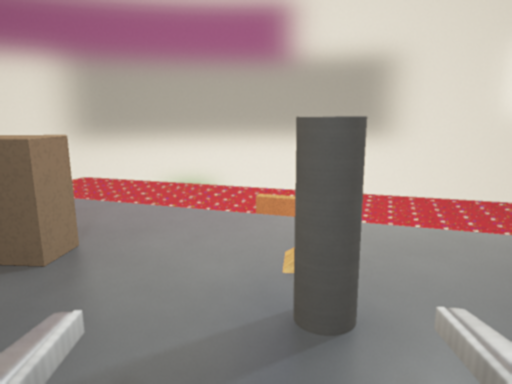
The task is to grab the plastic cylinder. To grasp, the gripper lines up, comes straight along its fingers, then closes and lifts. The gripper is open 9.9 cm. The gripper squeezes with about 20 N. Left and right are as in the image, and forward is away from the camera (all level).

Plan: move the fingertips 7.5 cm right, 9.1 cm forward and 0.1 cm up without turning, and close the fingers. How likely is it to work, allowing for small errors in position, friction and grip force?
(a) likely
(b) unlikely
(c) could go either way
b

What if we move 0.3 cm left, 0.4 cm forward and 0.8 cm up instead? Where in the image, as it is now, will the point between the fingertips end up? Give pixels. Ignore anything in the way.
[250, 286]
